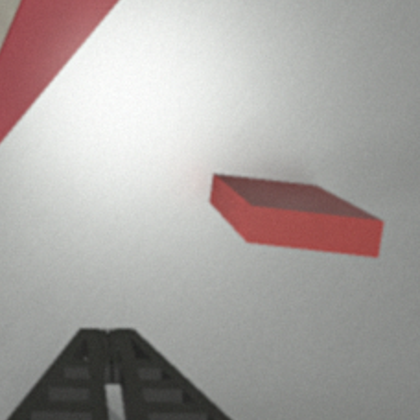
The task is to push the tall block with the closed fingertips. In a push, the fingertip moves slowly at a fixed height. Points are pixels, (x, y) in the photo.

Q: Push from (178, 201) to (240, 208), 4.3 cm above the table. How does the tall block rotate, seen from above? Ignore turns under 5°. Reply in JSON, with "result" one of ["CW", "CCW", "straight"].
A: {"result": "straight"}

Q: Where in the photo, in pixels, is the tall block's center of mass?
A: (285, 210)
